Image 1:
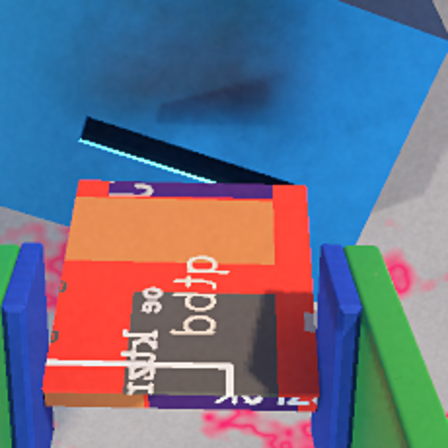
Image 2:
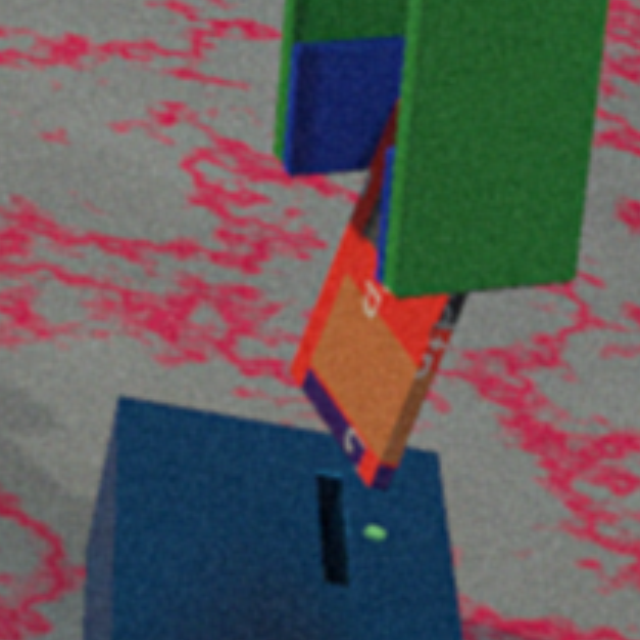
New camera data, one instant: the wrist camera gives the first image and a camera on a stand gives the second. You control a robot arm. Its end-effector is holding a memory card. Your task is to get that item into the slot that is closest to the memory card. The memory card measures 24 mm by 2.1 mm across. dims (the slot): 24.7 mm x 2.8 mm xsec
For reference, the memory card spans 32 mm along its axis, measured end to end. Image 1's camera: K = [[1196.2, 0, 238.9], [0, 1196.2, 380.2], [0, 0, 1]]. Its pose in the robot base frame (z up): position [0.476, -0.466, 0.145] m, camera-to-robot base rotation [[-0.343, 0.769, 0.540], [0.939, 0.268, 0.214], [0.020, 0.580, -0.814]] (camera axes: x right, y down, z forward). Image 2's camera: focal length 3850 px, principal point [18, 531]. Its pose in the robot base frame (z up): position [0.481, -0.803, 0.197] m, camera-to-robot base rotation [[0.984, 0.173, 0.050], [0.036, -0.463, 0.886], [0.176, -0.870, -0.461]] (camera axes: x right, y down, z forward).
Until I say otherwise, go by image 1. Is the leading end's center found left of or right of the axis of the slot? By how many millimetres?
0.6 mm right

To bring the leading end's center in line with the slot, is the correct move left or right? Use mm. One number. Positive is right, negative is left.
-0.6

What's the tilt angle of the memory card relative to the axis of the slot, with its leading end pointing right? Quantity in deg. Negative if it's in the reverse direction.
1

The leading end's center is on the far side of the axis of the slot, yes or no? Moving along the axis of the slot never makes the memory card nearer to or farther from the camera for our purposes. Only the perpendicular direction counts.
no

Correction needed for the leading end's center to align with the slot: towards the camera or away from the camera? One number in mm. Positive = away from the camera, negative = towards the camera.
2.0

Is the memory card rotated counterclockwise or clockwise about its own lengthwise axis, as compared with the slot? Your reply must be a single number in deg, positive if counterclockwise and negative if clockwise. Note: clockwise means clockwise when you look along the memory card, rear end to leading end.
19

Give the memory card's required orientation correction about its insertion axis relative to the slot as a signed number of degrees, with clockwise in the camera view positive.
19°

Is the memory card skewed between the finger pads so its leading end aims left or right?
right

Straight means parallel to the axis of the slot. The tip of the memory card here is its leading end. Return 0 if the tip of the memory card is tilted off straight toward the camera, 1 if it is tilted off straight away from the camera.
0

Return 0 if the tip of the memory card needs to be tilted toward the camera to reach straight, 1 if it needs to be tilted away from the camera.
1

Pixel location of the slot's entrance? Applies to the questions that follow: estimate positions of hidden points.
[188, 162]

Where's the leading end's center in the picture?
[192, 190]

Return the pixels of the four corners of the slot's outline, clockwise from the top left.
[87, 117], [293, 184], [284, 205], [80, 139]

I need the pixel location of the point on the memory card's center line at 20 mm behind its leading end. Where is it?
[185, 312]

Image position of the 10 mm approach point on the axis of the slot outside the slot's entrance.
[186, 202]

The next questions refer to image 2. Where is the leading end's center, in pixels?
[336, 430]

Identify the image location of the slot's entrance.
[333, 527]

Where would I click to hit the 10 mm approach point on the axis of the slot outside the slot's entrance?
[354, 442]

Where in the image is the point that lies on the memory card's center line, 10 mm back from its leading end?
[371, 345]

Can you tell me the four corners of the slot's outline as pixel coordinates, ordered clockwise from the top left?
[315, 471], [342, 475], [351, 586], [323, 582]

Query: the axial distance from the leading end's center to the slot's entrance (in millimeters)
10.9

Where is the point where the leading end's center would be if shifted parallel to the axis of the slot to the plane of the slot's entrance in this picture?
[313, 524]

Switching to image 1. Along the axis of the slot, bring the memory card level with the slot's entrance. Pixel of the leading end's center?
[193, 146]
